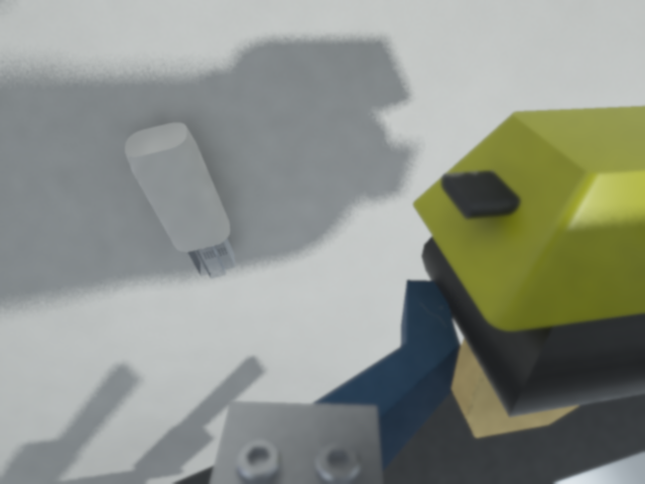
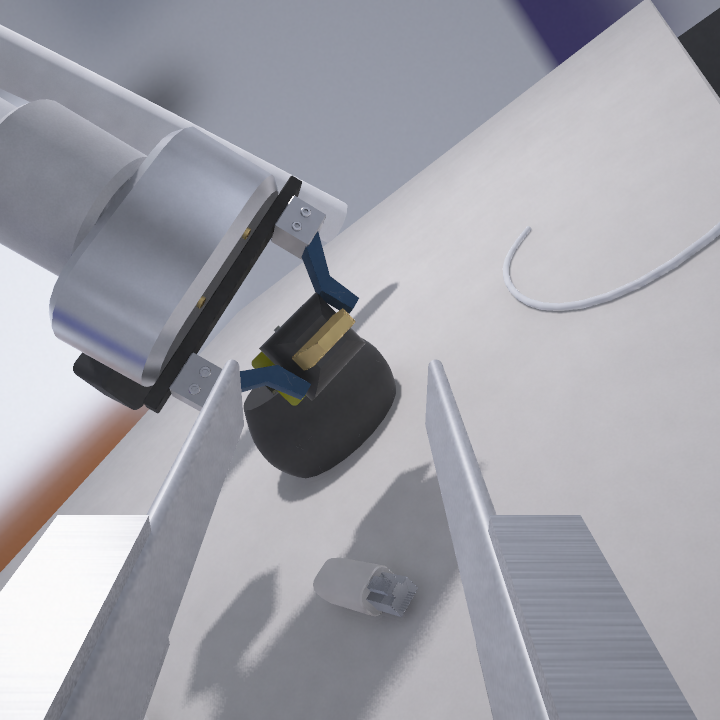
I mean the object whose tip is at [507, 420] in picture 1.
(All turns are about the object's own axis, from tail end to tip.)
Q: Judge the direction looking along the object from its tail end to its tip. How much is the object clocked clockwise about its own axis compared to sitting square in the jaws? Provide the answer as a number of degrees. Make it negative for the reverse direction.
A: -13.5

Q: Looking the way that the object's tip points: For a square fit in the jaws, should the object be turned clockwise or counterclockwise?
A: clockwise

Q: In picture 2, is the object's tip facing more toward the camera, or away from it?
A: toward
